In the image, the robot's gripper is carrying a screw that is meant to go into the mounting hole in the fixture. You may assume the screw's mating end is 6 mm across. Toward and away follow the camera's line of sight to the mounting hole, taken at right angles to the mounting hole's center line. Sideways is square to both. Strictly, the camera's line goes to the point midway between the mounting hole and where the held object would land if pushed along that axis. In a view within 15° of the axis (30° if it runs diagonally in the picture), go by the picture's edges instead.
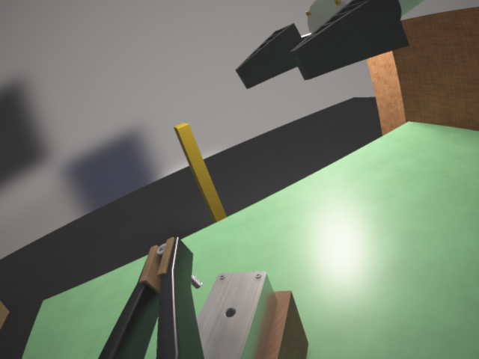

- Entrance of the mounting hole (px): (229, 312)
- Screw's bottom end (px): (198, 285)
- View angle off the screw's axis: 54°
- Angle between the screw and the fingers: 90°
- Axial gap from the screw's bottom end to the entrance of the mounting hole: 0.0179 m
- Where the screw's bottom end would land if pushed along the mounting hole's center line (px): (208, 301)

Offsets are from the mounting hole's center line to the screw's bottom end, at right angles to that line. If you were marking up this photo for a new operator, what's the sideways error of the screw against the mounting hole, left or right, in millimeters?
Left, 8.5 mm

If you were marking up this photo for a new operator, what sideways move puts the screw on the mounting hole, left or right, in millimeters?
Right, 8.5 mm

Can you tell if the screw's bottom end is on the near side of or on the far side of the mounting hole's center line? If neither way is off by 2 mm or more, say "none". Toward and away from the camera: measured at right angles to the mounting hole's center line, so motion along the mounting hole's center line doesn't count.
Far side

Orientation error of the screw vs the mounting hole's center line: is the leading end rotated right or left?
Right

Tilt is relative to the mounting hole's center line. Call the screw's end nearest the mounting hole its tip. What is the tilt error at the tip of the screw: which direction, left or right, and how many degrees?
Right, 12°
